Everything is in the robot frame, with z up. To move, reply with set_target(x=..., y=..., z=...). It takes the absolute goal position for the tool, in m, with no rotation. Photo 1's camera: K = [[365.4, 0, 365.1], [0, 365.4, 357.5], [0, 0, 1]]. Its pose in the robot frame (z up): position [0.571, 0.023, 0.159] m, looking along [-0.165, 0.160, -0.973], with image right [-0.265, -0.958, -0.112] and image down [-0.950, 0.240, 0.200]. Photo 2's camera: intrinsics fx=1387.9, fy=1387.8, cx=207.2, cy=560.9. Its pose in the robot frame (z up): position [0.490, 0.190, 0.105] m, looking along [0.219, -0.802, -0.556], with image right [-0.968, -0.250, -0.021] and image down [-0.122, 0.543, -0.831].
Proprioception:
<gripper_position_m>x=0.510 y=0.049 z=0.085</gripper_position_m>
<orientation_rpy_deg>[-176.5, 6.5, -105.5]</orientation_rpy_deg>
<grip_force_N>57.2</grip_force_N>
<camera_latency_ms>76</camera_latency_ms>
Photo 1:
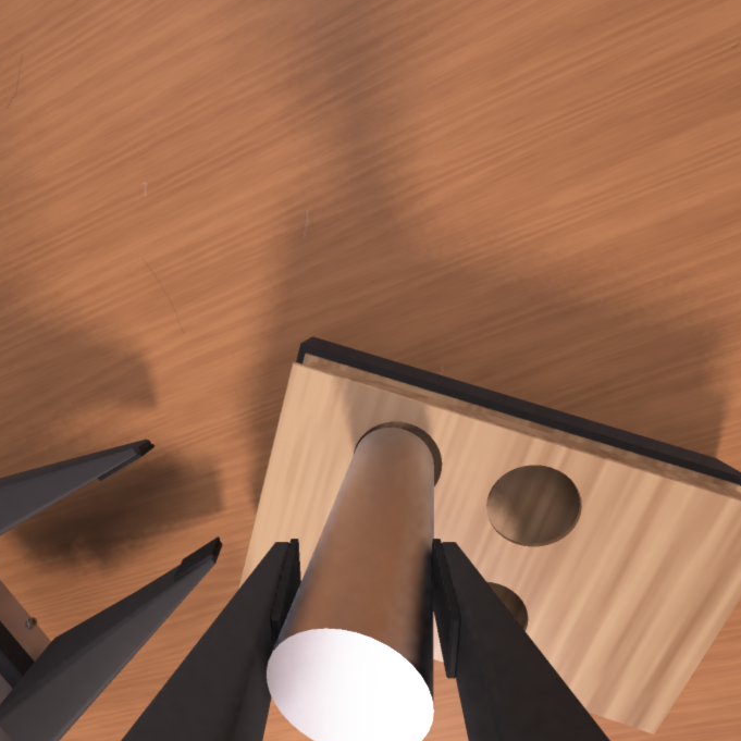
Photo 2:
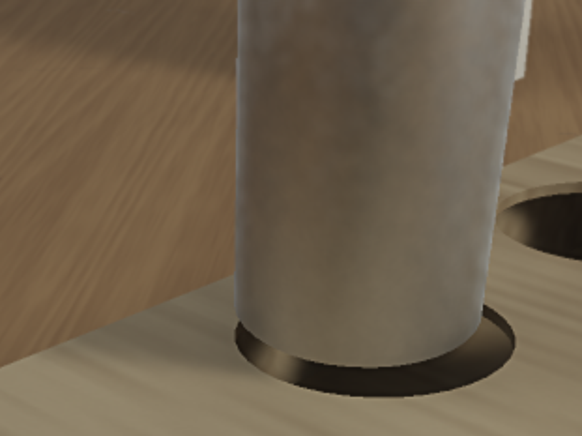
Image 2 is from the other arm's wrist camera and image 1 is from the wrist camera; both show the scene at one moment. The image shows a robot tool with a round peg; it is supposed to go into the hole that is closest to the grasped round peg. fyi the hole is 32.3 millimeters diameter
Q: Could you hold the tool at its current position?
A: set_target(x=0.510, y=0.049, z=0.085)
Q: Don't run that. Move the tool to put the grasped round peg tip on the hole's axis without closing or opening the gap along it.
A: set_target(x=0.508, y=0.048, z=0.085)
